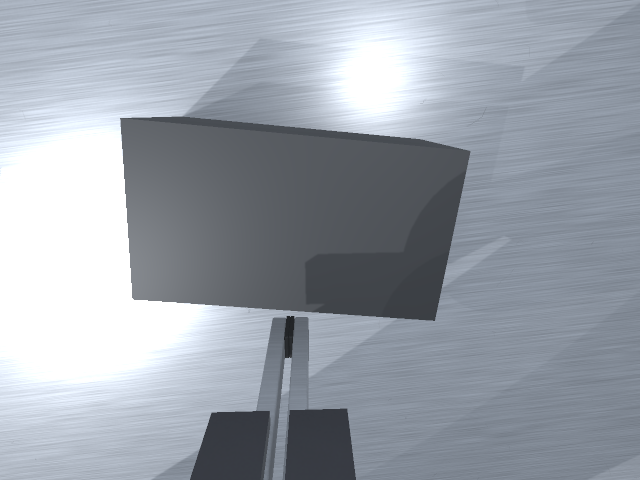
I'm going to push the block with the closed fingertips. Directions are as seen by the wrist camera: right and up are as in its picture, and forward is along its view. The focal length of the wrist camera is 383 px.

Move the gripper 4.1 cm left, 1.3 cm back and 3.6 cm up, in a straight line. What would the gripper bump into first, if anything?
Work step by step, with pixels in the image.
Path of the gripper's tip: (290, 325) to (182, 240)
Height above the table: 1.5 cm to 1.5 cm
After 3.3 cm, a finger hits the block at (245, 306).
Answer: The block

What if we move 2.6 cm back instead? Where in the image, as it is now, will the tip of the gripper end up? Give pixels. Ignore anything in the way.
(285, 341)

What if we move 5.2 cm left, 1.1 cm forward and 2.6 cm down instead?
(177, 378)
